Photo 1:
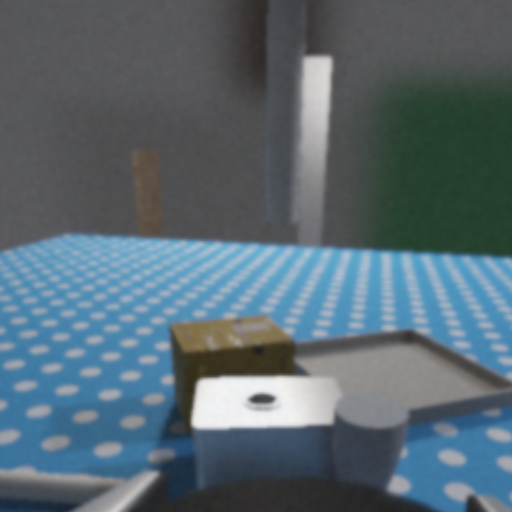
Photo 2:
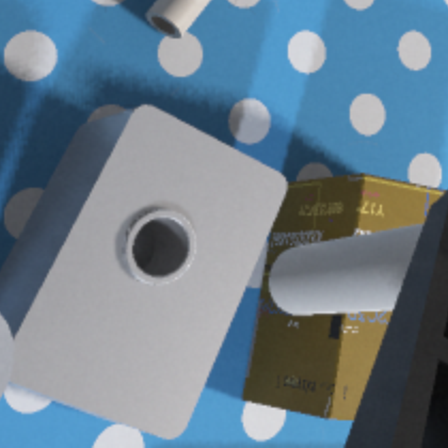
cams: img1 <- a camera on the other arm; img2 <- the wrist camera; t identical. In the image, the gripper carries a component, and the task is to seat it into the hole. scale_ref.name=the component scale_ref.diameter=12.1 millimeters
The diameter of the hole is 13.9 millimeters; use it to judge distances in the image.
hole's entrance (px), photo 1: [261, 398]
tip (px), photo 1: [282, 219]
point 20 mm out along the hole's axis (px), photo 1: [262, 357]
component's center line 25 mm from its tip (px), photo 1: [283, 148]
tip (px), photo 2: [300, 280]
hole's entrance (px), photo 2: [161, 246]
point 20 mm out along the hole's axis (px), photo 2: [194, 245]
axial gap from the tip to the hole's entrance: 77 mm
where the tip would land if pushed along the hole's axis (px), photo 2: [146, 276]
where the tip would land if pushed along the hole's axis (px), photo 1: [278, 398]
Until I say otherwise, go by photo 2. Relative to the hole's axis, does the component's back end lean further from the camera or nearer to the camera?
nearer
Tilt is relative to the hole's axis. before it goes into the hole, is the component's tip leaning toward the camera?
no
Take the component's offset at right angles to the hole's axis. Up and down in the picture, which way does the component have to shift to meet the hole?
Up
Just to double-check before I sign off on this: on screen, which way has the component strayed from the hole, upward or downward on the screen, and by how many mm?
Downward, 7 mm
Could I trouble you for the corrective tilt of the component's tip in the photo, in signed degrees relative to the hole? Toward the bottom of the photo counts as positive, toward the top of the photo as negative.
-3°
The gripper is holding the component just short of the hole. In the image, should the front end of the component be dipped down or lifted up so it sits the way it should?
up
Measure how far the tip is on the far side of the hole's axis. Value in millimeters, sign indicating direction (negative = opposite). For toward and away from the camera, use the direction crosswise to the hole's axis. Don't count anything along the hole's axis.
-3
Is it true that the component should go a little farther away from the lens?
Yes
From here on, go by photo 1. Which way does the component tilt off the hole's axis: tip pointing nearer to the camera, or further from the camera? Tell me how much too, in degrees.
7° further
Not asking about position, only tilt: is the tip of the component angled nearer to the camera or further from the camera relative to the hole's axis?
further
